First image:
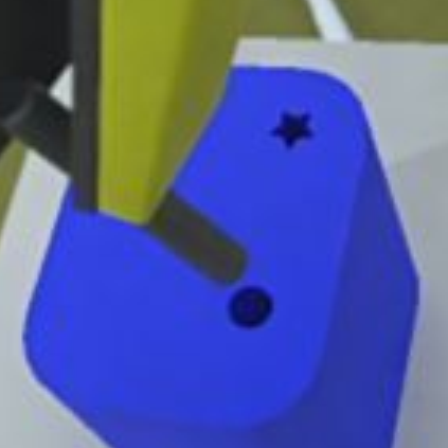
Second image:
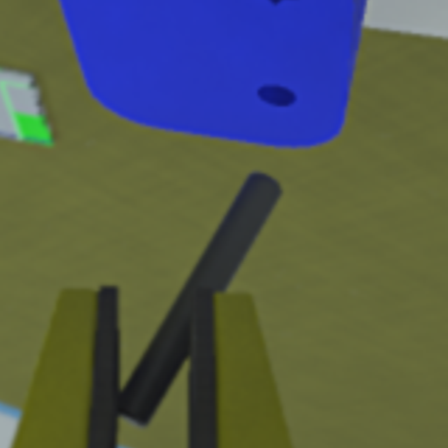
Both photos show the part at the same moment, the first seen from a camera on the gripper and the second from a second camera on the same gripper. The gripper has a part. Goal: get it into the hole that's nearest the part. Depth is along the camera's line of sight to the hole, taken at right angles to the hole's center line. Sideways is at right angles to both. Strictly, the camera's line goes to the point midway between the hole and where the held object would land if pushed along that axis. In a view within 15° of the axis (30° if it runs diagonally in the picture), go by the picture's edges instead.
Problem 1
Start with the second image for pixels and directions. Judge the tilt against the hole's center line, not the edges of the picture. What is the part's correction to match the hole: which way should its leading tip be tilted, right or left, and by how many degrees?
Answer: Left, 17 degrees
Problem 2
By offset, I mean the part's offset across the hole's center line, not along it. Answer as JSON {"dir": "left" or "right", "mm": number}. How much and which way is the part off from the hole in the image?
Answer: {"dir": "right", "mm": 1.0}
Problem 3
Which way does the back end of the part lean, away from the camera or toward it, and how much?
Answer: Away from the camera, 4 degrees.
